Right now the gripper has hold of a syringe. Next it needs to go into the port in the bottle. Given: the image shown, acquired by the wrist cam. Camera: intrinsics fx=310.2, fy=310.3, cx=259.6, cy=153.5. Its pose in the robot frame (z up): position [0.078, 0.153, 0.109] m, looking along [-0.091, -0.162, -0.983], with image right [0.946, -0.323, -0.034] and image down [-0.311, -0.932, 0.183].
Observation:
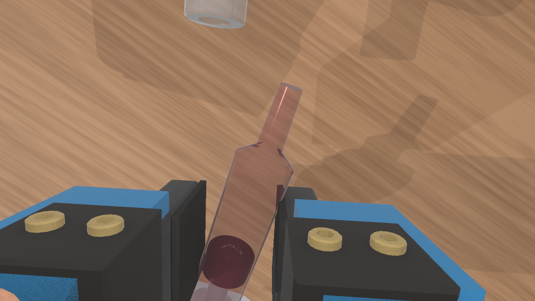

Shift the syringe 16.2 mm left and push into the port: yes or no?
No. Tilt the syringe's rear end 10.9° right and 12.0° towards the camera, pivoting on its tip. Then make that move, and push it straight in.
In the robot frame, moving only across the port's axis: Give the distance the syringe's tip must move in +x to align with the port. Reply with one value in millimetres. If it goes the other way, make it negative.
-14.6
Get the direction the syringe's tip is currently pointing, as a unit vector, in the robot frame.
[0.60, 0.78, 0.19]
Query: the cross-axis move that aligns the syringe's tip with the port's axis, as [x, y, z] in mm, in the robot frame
[-14.6, 7.1, 0.8]
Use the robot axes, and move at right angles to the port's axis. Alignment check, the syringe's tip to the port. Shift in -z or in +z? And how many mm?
+z, 0.8 mm
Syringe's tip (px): (291, 86)
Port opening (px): (214, 21)
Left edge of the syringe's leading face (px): (280, 83)
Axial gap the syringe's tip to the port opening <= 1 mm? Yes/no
No
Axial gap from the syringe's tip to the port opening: 10.2 mm
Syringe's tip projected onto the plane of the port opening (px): (299, 32)
